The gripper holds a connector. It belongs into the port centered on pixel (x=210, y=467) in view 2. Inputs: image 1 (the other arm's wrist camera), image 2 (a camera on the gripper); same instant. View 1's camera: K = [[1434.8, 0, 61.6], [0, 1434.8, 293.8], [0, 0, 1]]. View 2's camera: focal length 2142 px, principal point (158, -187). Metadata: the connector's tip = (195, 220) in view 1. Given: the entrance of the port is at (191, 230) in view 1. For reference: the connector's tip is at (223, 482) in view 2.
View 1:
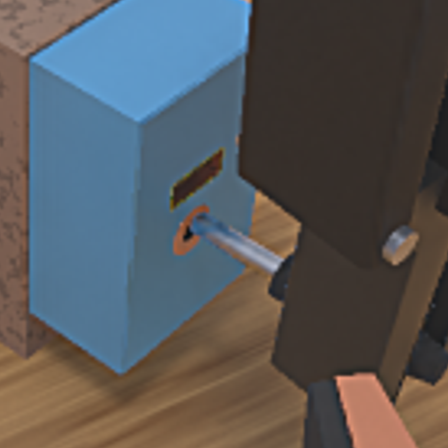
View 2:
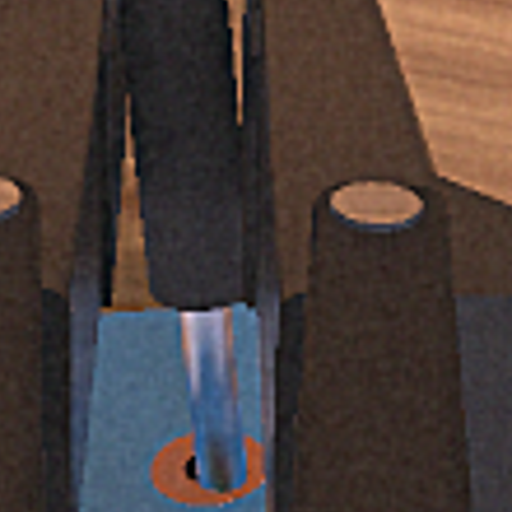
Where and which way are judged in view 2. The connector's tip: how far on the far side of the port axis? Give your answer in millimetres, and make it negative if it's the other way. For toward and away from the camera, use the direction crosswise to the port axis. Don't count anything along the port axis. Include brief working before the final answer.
View 2: tip at (223, 482), port at (210, 467)
View 1: tip at (195, 220), port at (191, 230)
Let g be the gap along the axis, d the offset away from view 2's camera, and s the offset to the right in view 2
s ≈ 0.9 mm
In view 2 it looks -1.2 mm out along the axis: 0.81 g + 0.59 d = -1.2
In view 1 it looks -1.7 mm across the axis (down is positive): 0.61 d + 0.79 s = -1.7
Solving: g = 1.4 mm, d = -4.0 mm
Final answer: -4.0
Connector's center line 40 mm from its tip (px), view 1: (401, 345)
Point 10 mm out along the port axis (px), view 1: (238, 259)
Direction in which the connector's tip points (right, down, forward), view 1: [-0.74, -0.50, 0.46]
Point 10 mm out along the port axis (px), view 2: (198, 360)
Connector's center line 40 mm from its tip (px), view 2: (174, 17)
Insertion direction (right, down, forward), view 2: [0.10, 0.94, 0.33]
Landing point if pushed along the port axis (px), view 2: (224, 497)
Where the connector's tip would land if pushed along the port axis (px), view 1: (188, 216)
